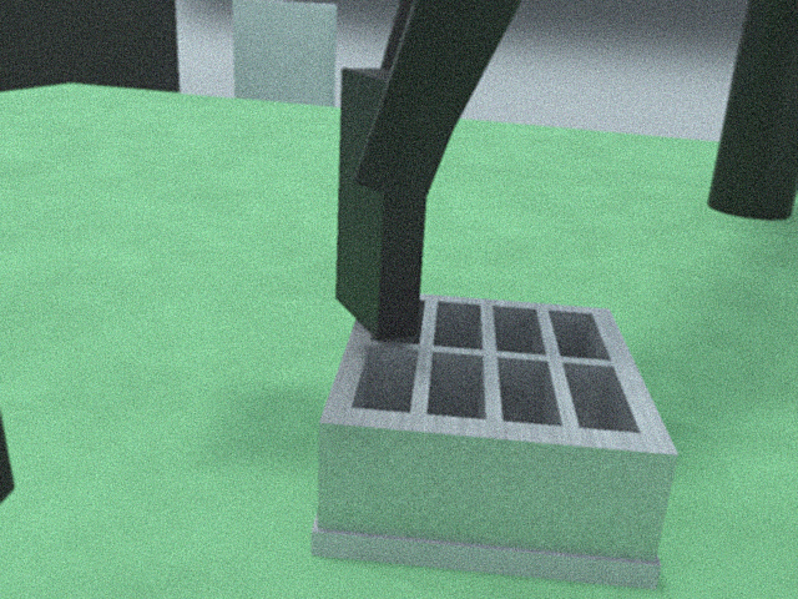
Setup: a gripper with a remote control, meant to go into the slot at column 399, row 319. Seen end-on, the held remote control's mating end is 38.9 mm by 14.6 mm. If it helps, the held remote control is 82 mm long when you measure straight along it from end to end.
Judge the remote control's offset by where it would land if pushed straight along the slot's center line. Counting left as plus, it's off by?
9 mm

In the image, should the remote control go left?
No

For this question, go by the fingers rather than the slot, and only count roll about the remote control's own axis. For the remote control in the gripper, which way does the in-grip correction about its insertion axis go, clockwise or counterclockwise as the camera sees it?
clockwise

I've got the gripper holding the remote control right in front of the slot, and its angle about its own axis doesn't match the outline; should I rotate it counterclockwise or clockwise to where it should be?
Rotate it 29° clockwise.

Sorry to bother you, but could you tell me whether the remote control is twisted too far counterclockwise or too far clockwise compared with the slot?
Counterclockwise
